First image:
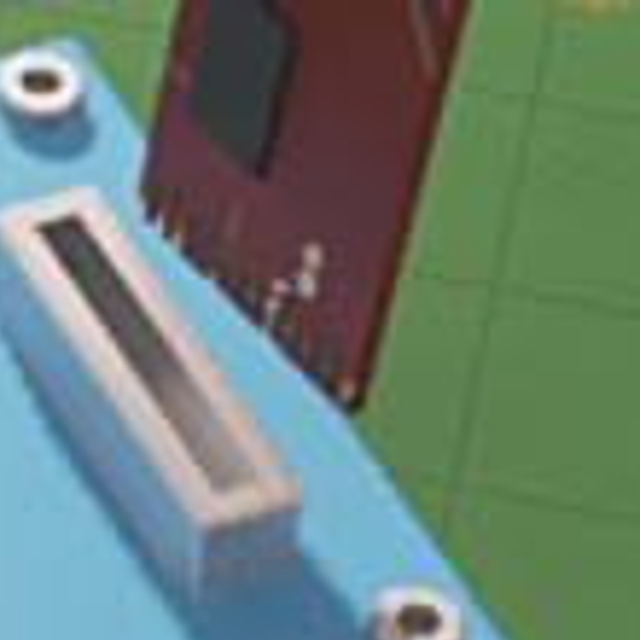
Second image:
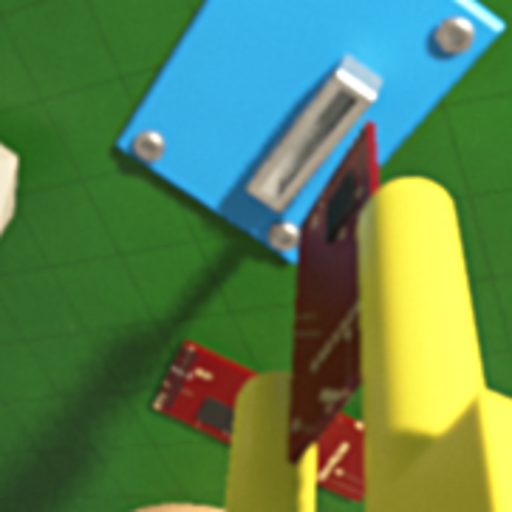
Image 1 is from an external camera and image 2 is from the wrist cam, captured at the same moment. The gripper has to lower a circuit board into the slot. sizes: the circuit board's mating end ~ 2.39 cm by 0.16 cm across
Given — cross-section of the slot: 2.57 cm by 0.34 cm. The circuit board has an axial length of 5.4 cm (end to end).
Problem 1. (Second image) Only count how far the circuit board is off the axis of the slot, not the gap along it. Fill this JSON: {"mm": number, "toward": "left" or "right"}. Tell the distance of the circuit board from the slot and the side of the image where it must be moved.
{"mm": 6, "toward": "left"}
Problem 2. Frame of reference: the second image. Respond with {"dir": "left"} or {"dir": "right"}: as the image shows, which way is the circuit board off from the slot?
{"dir": "right"}
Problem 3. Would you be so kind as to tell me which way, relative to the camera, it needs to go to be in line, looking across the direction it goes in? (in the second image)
Toward the camera
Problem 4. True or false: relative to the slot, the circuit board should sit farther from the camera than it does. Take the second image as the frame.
False
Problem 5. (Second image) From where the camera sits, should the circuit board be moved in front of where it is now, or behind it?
in front
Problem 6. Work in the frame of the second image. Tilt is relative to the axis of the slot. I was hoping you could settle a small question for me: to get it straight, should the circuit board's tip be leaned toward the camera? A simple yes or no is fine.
Yes
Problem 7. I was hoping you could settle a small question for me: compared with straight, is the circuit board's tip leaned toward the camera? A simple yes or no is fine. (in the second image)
No
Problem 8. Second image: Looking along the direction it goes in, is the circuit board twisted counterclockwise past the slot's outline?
Yes.
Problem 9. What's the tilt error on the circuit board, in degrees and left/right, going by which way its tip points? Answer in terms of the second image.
11° left
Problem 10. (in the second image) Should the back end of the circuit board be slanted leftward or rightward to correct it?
It should be slanted leftward.
